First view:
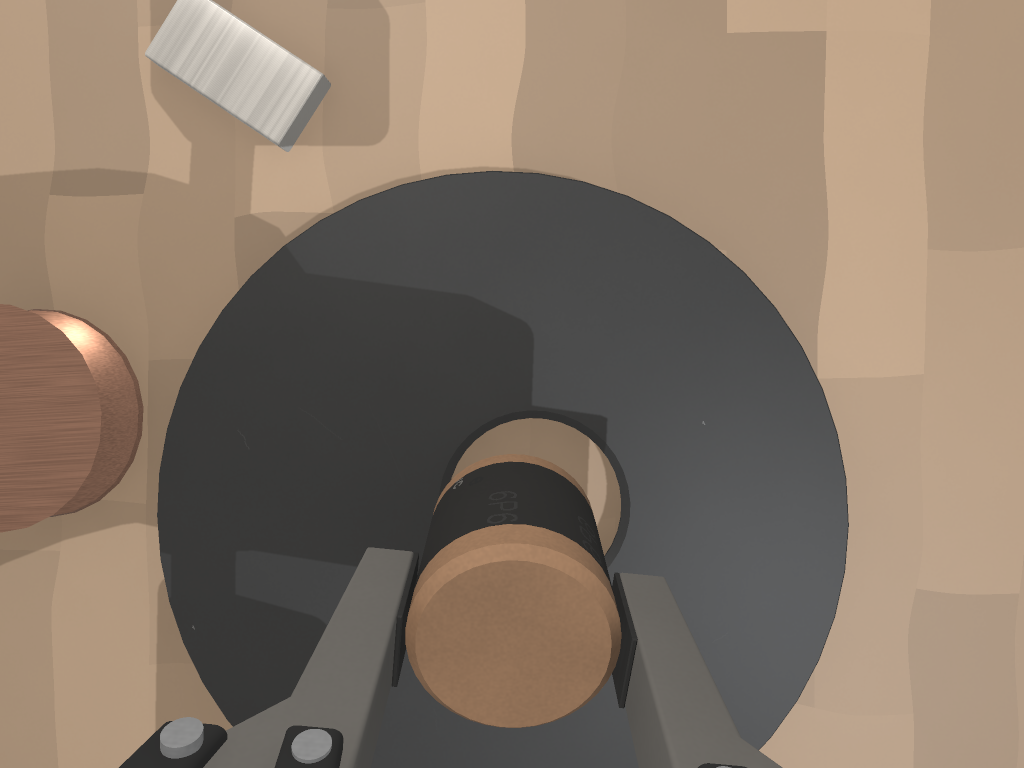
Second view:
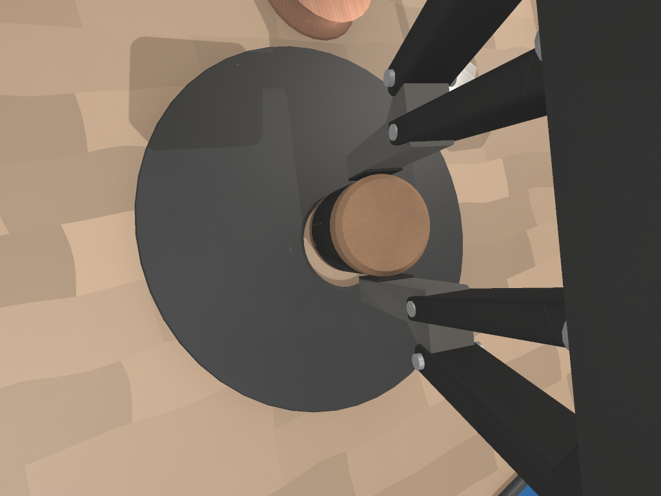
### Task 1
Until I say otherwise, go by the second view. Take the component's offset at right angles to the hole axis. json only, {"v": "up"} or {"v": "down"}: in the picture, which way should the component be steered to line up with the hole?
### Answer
{"v": "down"}
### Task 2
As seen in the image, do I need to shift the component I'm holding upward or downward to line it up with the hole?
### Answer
downward
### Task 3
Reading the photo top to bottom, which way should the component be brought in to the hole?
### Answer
Toward the bottom
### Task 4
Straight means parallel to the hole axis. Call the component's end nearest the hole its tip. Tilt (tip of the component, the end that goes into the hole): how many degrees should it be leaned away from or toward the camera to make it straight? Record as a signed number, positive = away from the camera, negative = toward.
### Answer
-15°
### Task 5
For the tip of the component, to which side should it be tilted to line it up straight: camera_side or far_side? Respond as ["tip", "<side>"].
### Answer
["tip", "camera_side"]
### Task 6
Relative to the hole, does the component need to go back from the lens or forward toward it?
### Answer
Back from the lens, 2.6 mm.
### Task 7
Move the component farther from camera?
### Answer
Yes
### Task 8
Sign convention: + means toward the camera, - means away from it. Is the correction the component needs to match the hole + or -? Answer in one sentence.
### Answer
The correction is -.
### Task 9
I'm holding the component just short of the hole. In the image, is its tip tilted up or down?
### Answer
Up
